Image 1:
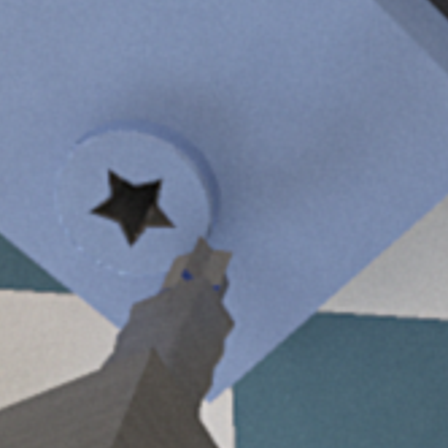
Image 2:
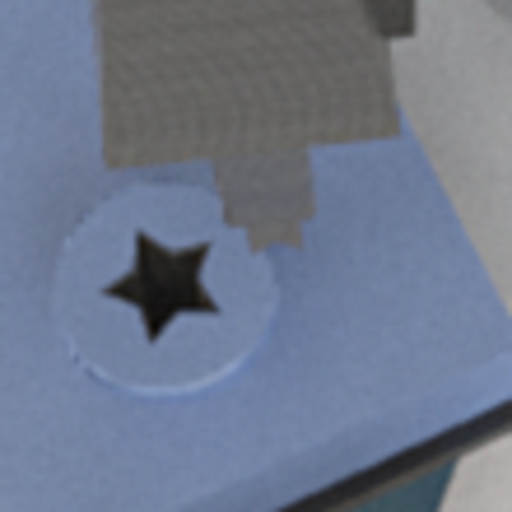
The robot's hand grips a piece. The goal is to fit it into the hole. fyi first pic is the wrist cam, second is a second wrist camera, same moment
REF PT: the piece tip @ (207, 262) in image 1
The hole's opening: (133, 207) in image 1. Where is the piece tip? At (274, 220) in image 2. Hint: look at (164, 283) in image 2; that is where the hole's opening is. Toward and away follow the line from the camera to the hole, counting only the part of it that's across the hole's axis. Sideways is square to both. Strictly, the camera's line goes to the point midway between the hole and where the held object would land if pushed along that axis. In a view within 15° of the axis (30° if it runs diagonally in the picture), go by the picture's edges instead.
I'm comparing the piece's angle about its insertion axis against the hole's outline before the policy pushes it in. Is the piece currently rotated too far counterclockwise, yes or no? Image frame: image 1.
No.

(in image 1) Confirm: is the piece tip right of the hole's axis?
Yes

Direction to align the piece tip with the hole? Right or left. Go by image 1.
Left

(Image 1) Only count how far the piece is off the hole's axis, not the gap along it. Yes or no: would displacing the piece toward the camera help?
Yes
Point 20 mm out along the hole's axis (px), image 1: (78, 302)
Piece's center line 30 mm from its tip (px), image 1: (136, 422)
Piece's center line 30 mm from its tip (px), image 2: (246, 59)
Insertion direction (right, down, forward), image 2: [0.00, 0.30, 0.95]
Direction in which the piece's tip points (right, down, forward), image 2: [0.00, 0.30, 0.95]
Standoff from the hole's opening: 0.2 mm
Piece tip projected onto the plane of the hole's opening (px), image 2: (274, 220)
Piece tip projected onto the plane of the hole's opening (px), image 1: (207, 261)
